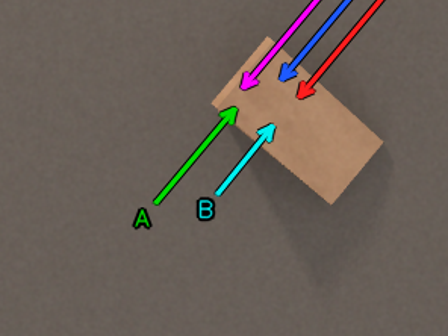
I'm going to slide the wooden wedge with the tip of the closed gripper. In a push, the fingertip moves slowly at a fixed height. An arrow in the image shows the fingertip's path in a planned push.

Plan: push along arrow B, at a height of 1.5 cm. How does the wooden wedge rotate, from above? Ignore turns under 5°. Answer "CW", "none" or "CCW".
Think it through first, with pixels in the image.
The push goes from (217, 193) to (271, 126).
In the image, it goes mostly up.
The center of mass is at (285, 112).
The push's line passes through the center of mass.
Pushing up, through the center of mass, slides it with almost no turn.
Answer: none
